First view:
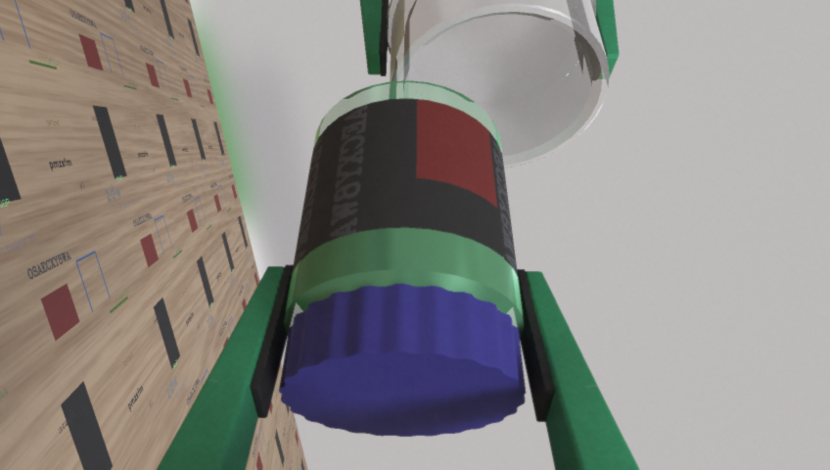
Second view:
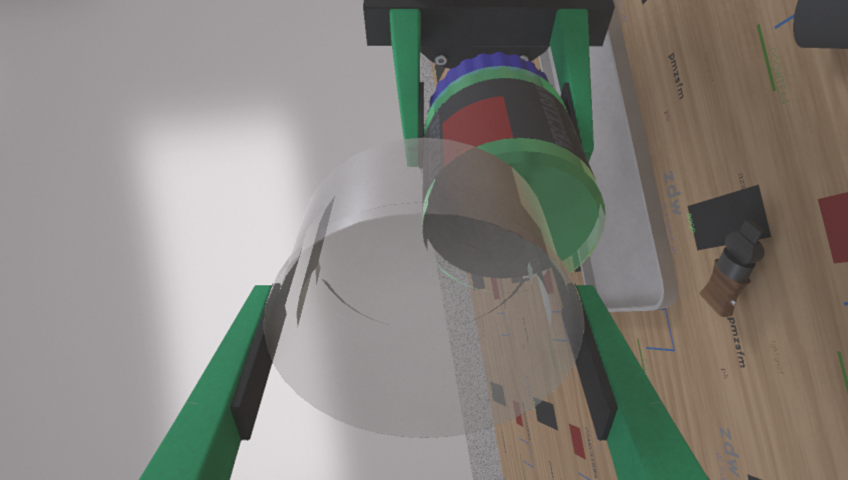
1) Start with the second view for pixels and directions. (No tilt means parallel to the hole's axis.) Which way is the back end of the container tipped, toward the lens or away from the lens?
Toward the lens
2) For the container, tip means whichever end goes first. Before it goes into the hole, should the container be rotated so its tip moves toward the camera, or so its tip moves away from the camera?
It should be rotated so its tip moves toward the camera.
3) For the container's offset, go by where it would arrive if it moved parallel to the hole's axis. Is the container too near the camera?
No
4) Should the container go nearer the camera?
Yes
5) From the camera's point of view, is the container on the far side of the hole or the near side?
The far side
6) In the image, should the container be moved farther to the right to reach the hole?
No
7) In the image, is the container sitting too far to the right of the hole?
Yes
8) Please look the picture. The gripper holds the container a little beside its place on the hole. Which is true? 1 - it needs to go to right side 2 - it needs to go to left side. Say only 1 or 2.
2
